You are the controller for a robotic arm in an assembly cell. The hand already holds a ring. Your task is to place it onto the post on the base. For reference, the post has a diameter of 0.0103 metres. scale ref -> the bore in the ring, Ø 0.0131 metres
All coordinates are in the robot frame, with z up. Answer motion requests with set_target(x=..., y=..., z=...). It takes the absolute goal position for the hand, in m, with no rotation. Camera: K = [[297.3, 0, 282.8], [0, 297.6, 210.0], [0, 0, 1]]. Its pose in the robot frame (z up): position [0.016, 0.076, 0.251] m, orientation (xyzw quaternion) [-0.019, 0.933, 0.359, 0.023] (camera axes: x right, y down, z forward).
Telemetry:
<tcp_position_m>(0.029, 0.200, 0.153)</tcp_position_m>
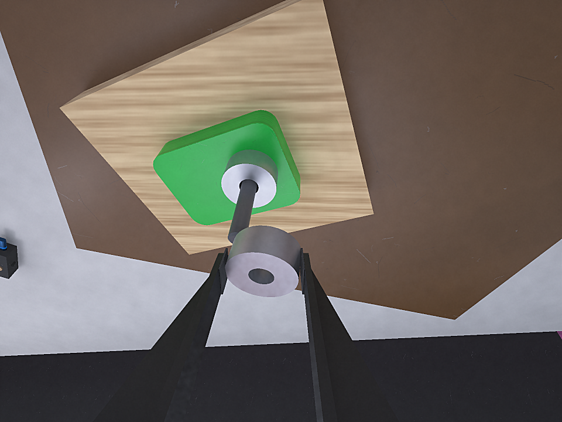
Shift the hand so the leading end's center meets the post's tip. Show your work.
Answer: Now at (0.029, 0.200, 0.153)
Move by (0.018, 0.000, -0.005)
x: 0.029 + 0.018 = 0.047
y: 0.200 + 0.000 = 0.200
z: 0.153 - 0.005 = 0.148
Answer: set_target(x=0.047, y=0.200, z=0.148)
